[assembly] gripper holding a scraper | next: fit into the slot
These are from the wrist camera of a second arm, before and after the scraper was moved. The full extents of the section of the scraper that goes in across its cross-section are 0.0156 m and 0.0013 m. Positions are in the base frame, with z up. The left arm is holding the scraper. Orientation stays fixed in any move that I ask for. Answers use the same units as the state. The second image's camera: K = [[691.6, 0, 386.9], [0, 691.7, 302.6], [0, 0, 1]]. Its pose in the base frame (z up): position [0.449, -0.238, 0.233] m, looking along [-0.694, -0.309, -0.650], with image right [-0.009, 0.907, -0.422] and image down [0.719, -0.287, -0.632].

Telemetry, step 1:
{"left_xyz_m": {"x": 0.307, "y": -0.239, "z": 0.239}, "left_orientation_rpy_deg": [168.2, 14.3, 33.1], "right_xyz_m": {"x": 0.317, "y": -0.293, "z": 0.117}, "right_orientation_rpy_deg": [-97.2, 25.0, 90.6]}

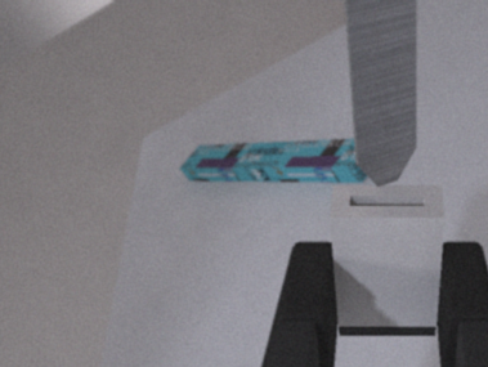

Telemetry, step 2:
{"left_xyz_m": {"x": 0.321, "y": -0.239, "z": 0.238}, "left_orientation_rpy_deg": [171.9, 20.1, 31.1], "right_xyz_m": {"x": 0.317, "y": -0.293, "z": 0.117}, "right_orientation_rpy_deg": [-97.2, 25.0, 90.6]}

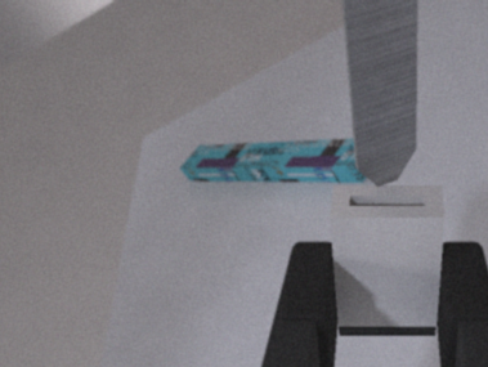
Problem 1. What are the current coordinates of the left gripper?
{"x": 0.321, "y": -0.239, "z": 0.238}
